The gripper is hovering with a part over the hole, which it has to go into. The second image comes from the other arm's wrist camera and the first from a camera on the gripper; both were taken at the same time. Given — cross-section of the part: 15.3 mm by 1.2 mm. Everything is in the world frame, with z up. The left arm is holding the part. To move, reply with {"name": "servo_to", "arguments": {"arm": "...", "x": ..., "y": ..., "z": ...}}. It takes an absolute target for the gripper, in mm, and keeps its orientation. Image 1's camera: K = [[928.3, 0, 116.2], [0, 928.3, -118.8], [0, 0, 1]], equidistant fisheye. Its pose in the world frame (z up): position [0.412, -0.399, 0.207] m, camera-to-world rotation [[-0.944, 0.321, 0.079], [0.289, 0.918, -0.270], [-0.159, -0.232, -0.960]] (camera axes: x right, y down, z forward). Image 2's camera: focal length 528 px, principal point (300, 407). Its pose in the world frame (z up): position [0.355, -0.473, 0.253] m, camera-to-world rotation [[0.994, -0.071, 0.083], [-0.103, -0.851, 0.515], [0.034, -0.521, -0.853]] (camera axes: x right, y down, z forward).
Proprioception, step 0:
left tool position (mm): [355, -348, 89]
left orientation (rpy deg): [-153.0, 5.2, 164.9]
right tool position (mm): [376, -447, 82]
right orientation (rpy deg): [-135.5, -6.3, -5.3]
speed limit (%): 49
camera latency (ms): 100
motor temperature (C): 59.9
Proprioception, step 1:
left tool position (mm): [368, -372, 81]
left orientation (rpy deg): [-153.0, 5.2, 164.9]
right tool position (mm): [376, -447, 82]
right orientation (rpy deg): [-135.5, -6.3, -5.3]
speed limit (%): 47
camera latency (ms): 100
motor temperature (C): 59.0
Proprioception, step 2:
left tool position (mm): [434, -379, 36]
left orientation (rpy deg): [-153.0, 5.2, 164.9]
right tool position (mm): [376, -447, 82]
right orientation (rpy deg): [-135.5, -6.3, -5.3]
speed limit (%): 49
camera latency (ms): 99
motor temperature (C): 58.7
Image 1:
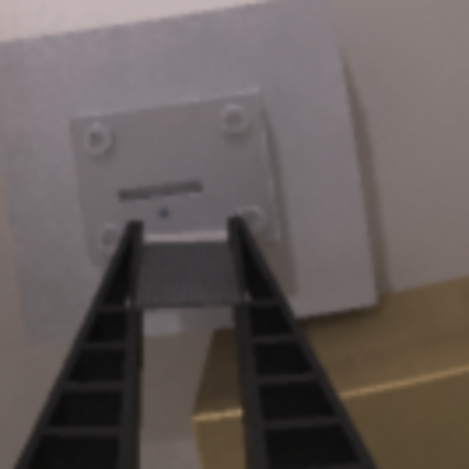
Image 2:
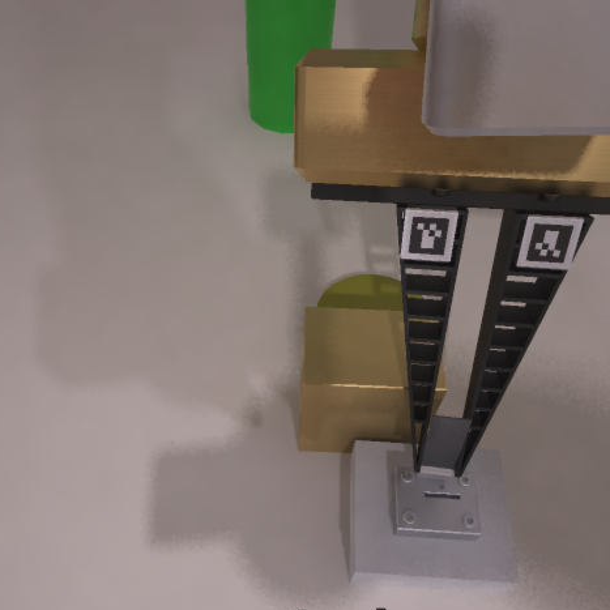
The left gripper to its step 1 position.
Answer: {"name": "servo_to", "arguments": {"arm": "left", "x": 368, "y": -372, "z": 81}}

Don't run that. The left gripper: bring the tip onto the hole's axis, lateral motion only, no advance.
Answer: {"name": "servo_to", "arguments": {"arm": "left", "x": 436, "y": -388, "z": 36}}

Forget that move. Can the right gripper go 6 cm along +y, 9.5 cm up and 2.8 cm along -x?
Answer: {"name": "servo_to", "arguments": {"arm": "right", "x": 348, "y": -387, "z": 177}}

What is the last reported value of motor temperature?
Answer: 58.7 C
